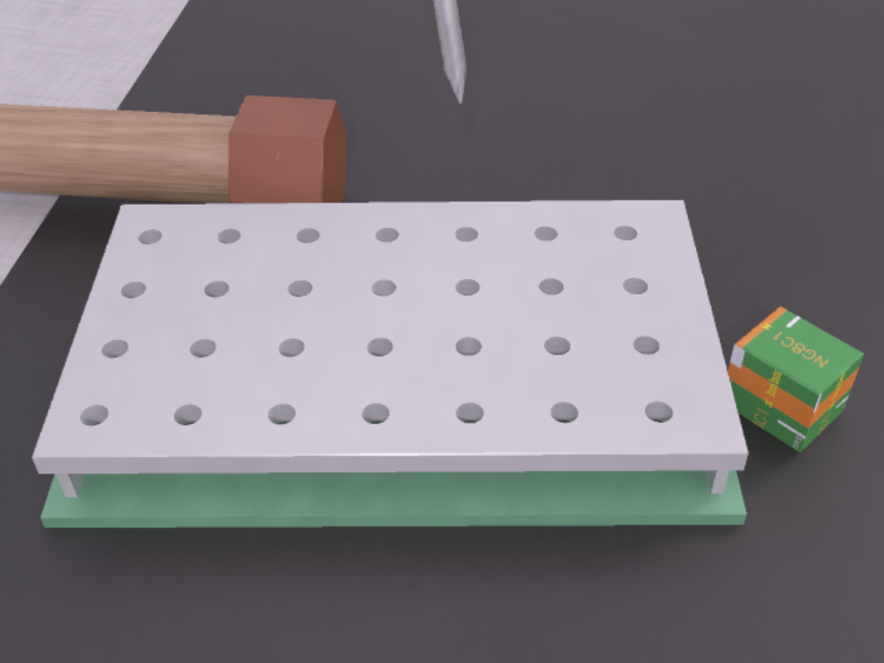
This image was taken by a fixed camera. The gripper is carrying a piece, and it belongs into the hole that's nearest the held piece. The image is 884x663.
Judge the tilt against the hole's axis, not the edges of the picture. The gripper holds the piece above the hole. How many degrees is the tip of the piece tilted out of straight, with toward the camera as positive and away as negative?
+18°

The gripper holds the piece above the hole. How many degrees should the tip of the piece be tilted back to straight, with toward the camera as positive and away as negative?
-18°

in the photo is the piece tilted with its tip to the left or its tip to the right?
right

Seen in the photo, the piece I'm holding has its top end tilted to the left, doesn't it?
Yes

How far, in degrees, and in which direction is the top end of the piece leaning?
9° to the left

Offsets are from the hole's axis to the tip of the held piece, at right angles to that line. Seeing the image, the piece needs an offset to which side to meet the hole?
The right

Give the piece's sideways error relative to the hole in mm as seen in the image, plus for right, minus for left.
-1.5 mm
